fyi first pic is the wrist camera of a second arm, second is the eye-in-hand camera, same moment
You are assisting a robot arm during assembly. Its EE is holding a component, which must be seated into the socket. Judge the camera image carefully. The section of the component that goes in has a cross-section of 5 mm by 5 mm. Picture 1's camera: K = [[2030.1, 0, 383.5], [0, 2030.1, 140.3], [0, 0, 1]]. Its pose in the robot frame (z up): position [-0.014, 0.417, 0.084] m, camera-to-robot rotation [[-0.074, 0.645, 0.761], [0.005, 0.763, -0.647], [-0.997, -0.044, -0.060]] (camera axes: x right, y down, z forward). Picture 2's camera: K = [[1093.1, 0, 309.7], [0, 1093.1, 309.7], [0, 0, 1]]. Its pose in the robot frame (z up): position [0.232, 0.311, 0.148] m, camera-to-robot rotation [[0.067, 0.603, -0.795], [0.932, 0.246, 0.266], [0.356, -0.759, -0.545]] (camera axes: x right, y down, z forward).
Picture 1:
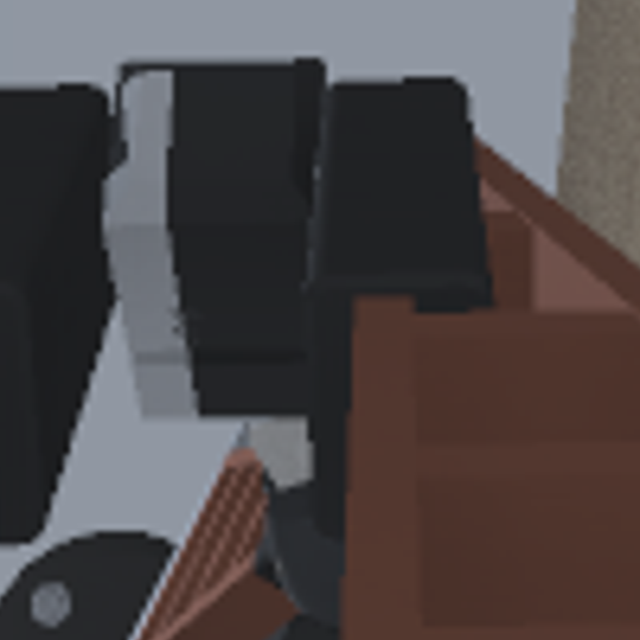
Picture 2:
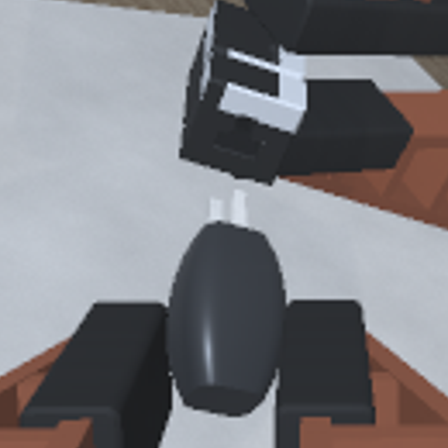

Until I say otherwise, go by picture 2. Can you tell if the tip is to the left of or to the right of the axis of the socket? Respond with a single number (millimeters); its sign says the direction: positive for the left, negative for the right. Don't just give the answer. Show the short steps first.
Tip at (231, 199), socket at (241, 135)
Gap along the axis ≈ 12.0 mm
Pushed straight in, it lands at (233, 145)
Its miss has a component of 7.7 px to the left
Scale that way ≈ 7.62 px/mm
Offset = 7.7 / 7.62 = 1.0 mm
Answer: +1.0
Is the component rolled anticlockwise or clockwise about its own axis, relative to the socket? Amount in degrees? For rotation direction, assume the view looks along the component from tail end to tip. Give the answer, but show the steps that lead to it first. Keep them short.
Across its tip, its midline runs from (212, 194) to (249, 205)
Matched to the socket, that would run from (212, 195) to (250, 203)
So it's rolled about 7° clockwise
Answer: Clockwise, 7 degrees
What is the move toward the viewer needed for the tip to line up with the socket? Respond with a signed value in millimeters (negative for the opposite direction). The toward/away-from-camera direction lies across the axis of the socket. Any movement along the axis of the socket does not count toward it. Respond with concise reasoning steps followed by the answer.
Picture 2: tip at (231, 199), socket at (241, 135)
Picture 1: tip at (279, 426), socket at (242, 341)
Let g be the gap along the axis, d the offset away from picture 2's camera, and s the offset to the right in picture 2
s ≈ -1.0 mm
In picture 2 it looks 7.9 mm out along the axis: 0.54 g + 0.84 d + 0.01 s = 7.9
In picture 1 it looks 1.9 mm across the axis (right is positive): 0.91 d - 0.42 s = 1.9
Solving: g = 12.1 mm, d = 1.6 mm
Answer: +1.6
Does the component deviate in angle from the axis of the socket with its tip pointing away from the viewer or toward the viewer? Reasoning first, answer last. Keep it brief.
Tip at (231, 199)
20 mm back along its center line: (225, 343)
If it were straight, that would be at (226, 307)
The difference has a component of 42.9 px away from the viewer
At about 6.52 px/mm, that's 42.9 / 6.52 = 6.6 mm
Its tail end leans asin(6.6 / 20) = 19° that way, so its tip points toward the viewer
Answer: Toward
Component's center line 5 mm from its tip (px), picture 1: (303, 463)
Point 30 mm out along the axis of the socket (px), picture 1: (268, 548)
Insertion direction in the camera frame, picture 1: [-0.02, -0.64, -0.77]
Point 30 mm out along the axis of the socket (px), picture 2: (236, 284)
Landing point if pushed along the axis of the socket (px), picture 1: (269, 335)
